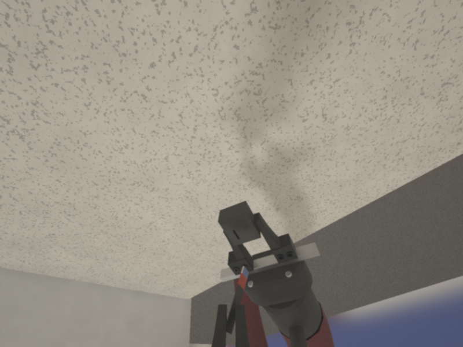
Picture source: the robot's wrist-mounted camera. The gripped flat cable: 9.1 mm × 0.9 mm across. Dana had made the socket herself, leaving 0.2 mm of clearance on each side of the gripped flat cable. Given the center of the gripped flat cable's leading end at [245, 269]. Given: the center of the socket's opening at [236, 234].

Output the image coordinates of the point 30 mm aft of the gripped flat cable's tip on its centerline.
[228, 328]

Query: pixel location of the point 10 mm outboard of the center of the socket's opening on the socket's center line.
[235, 245]

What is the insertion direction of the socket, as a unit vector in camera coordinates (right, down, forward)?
[0.06, -0.47, 0.88]

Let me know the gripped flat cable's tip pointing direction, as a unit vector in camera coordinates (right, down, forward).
[0.33, -0.72, 0.61]

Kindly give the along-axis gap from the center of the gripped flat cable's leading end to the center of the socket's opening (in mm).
30.5 mm

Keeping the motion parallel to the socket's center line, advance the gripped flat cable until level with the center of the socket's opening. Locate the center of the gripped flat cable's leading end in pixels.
[246, 232]

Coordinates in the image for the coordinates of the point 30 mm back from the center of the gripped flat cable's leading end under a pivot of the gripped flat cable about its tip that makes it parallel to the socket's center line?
[245, 325]

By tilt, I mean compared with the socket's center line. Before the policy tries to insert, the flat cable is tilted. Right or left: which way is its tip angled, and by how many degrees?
Right, 16 degrees

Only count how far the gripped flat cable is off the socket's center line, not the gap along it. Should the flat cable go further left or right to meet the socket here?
left

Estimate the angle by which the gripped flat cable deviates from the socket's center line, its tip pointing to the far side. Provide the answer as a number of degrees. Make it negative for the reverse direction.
-21

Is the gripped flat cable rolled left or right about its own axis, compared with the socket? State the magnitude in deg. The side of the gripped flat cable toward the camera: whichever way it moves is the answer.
Right, 10°

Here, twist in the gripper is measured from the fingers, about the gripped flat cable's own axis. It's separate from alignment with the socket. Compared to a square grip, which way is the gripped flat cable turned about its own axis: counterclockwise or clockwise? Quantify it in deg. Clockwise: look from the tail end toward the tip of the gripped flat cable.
Counterclockwise, 22°

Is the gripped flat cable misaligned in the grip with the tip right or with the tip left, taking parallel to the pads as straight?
Right

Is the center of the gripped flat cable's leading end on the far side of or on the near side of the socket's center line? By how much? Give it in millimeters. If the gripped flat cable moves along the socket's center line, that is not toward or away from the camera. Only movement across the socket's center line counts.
Near side, 2.6 mm

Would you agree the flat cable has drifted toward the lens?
Yes

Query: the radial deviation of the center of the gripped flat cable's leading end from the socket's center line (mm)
7.6 mm
